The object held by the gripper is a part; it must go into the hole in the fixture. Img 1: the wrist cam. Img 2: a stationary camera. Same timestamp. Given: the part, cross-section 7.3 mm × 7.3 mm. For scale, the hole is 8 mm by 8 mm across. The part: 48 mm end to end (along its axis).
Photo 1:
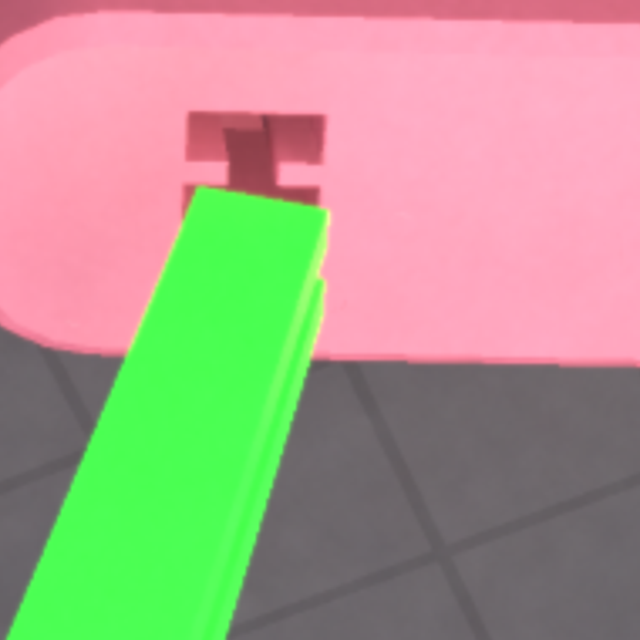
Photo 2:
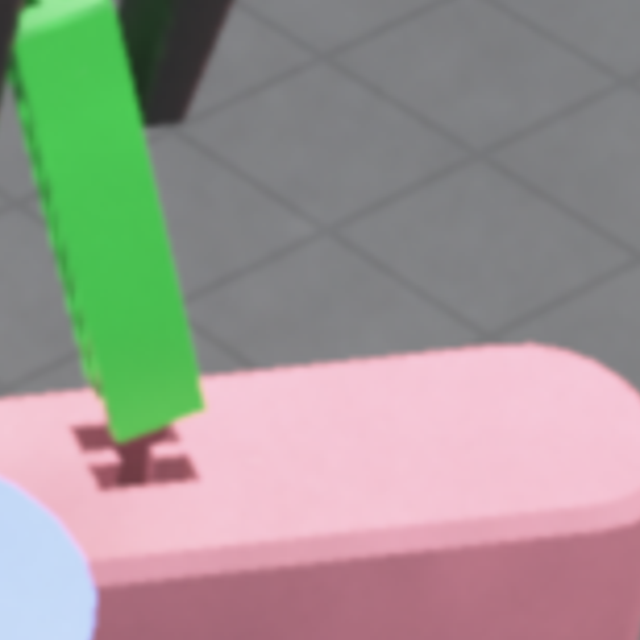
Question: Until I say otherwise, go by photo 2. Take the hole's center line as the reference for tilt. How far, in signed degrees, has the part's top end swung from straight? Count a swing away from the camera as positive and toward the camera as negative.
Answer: -14°
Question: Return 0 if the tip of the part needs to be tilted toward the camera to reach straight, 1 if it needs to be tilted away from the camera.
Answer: 0
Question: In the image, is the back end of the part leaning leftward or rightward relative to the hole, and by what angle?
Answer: Leftward, 14°
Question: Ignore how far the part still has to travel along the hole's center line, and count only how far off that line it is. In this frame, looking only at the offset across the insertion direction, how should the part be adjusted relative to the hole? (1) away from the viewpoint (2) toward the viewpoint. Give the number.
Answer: 1
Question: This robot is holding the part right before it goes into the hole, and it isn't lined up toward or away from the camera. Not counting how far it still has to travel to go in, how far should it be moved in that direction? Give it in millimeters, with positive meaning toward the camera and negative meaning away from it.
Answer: -0.8 mm
